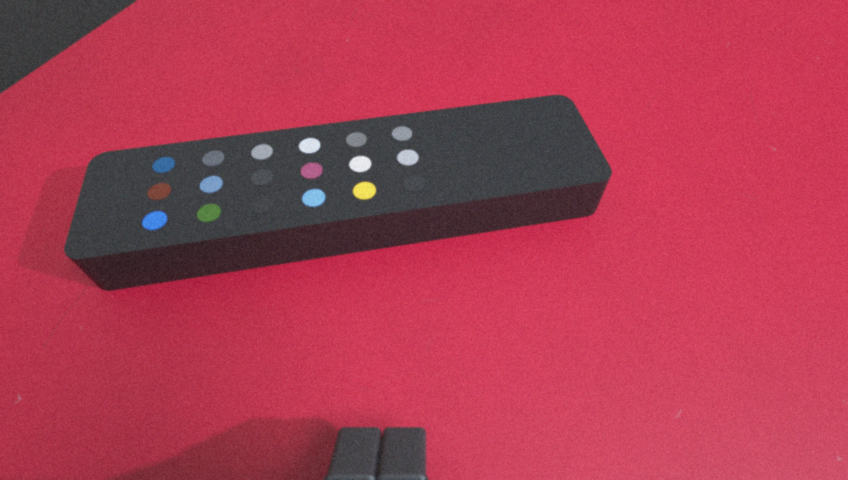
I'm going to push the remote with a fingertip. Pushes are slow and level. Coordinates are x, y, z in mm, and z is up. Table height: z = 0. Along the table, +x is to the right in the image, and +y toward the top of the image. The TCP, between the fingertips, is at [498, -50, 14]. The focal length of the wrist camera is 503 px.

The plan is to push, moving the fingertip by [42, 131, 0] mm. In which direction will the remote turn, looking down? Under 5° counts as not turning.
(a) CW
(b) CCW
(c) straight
b

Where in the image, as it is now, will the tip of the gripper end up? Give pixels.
[507, 93]

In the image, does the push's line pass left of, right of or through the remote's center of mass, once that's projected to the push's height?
Right of it
